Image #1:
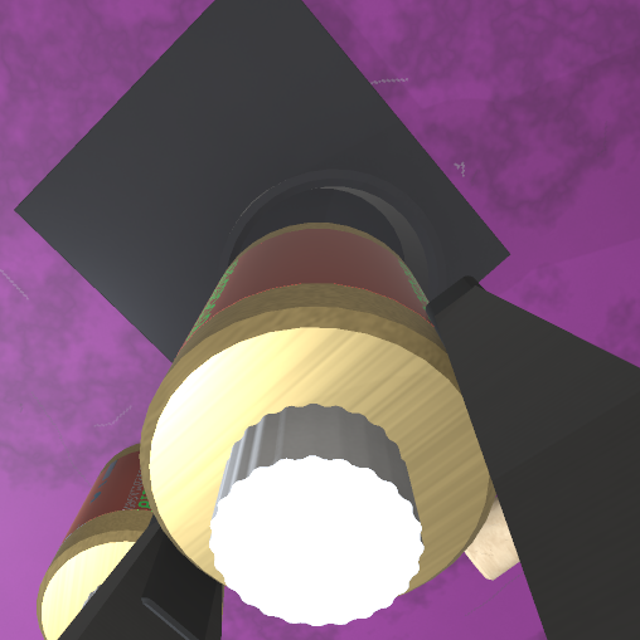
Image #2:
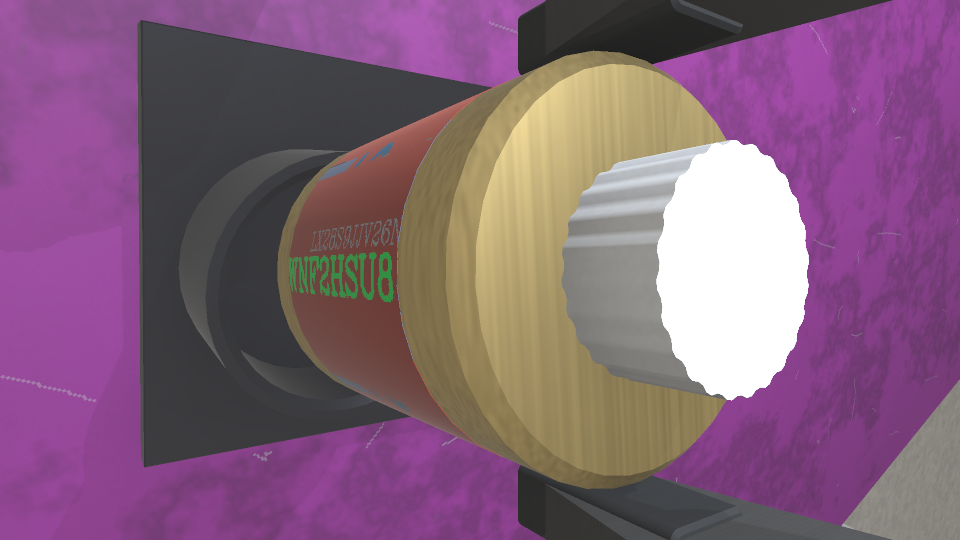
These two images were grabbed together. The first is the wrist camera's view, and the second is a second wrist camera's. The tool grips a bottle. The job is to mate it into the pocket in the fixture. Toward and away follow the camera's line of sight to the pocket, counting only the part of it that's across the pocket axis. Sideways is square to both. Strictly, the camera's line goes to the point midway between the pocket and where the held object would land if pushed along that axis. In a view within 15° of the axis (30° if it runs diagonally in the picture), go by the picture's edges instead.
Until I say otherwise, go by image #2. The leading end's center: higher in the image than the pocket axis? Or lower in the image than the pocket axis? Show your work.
Leading end at (402, 270), pocket at (352, 290)
Gap along the axis ≈ 22.1 mm
Pushed straight in, it lands at (357, 252)
Its miss has a component of 36.1 px up in the image
Scale that way ≈ 4.37 px/mm
Offset = 36.1 / 4.37 = 8.3 mm
Answer: higher

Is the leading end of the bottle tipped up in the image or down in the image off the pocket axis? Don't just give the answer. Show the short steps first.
Leading end at (402, 270)
50 mm back along its center line: (576, 270)
If it were straight, that would be at (580, 338)
The difference has a component of 59.1 px up in the image
At about 7.64 px/mm, that's 59.1 / 7.64 = 7.7 mm
Its rear end leans asin(7.7 / 50) = 9° that way, so its leading end points down in the image
Answer: down
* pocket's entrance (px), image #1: (332, 288)
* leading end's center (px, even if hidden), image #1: (316, 326)
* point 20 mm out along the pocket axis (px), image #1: (344, 301)
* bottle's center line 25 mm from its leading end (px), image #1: (316, 371)
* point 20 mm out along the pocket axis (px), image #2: (392, 310)
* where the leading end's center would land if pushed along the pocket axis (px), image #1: (307, 309)
